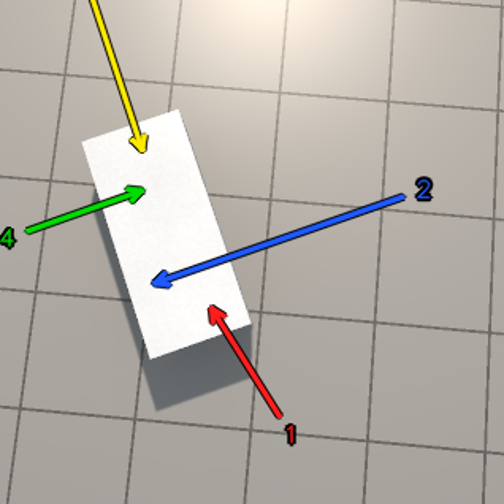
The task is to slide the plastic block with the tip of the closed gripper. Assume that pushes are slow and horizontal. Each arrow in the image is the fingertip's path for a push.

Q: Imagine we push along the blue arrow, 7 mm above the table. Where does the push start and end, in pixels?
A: From (402, 196) to (154, 283)

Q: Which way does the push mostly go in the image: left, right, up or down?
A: left

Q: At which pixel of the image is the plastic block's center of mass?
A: (169, 235)

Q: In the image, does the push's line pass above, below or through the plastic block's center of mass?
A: Below it

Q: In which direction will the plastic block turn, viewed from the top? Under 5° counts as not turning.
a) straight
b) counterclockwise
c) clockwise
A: c
